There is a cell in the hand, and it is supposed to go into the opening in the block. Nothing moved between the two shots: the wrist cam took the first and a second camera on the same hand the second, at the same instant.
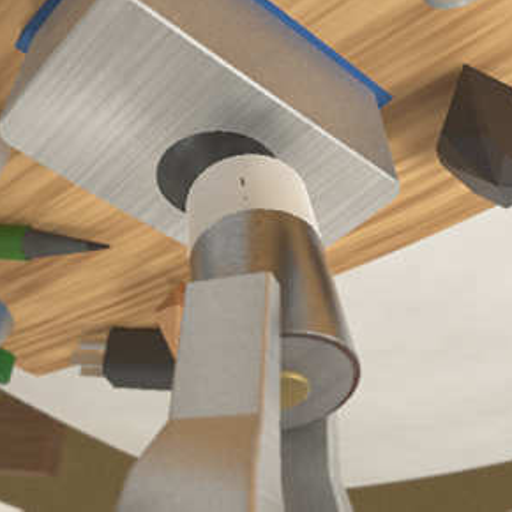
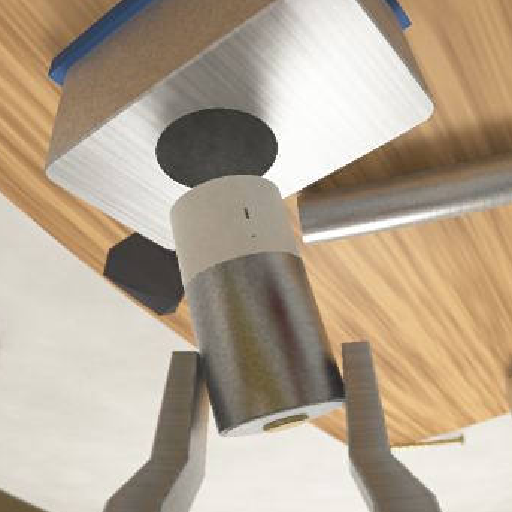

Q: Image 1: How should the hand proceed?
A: Swing the cell's rear end 4 degrees left and 11 degrees to the far side, pivoting on its leading end. Move the cell 6.2 mm left and 2.4 mm to the far side. Then guide it straight in.
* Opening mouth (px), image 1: (218, 178)
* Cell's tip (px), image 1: (247, 204)
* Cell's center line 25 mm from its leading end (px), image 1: (260, 283)
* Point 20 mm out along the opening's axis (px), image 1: (218, 245)
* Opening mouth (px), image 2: (217, 153)
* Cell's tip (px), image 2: (225, 206)
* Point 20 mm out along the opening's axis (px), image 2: (221, 223)
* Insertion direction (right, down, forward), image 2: [-0.10, -0.70, 0.71]
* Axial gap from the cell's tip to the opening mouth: 10.6 mm
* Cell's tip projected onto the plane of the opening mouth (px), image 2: (222, 171)
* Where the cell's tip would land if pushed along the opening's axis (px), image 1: (246, 170)

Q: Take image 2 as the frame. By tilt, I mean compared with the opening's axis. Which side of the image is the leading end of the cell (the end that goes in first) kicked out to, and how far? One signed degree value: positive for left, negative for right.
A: 10°
